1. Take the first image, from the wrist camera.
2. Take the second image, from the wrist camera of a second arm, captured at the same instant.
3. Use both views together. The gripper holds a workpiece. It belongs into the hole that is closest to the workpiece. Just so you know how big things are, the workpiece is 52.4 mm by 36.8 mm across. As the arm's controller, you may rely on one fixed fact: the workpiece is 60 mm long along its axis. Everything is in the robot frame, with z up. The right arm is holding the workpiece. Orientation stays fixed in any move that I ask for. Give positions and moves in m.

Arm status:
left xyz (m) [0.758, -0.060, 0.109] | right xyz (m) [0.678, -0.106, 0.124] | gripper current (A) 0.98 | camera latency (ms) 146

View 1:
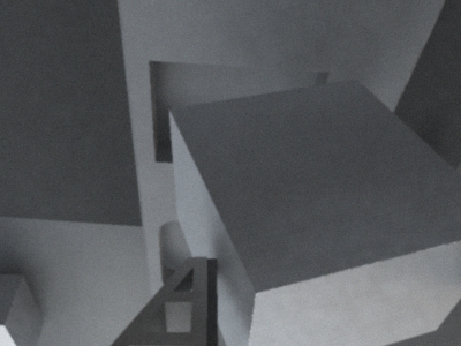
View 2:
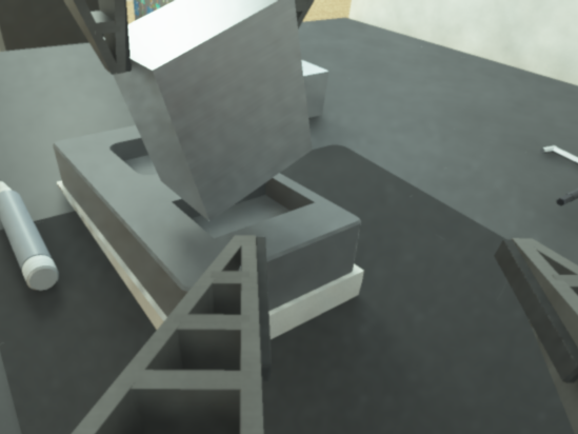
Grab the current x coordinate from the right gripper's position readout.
0.678 m
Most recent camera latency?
146 ms
